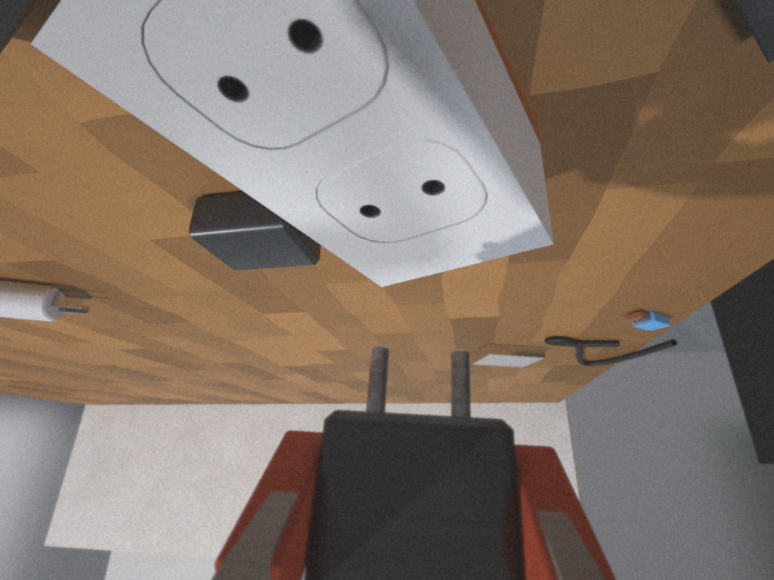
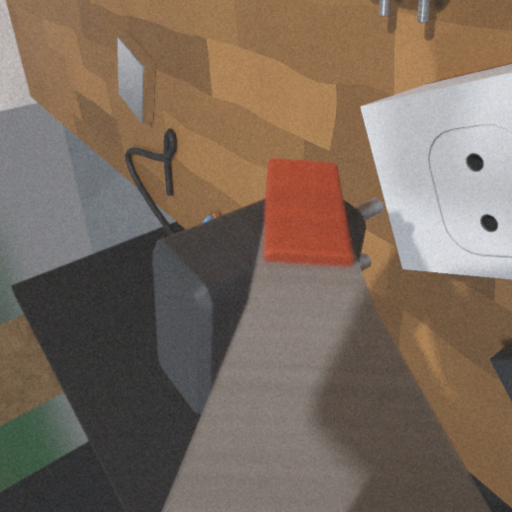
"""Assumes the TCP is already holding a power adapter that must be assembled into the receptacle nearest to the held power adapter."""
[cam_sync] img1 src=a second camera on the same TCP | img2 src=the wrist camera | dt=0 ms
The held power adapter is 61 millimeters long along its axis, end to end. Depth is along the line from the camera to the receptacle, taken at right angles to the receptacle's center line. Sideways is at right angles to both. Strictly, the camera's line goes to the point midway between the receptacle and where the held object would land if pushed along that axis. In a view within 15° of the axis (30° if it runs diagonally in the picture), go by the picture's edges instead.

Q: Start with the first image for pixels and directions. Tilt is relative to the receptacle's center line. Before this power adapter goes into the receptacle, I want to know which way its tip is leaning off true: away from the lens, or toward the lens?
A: Toward the lens
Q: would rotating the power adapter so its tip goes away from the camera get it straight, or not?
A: yes
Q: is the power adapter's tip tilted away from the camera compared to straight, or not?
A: no
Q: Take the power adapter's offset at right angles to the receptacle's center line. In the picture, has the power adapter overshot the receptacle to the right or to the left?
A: It has overshot to the right.
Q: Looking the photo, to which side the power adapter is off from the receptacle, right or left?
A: Right
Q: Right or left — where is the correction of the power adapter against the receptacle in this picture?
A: Left
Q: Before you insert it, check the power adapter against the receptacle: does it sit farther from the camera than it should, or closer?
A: Farther
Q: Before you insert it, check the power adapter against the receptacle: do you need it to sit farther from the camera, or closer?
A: Closer
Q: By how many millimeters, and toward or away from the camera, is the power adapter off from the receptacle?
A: 11.3 mm away from the camera.
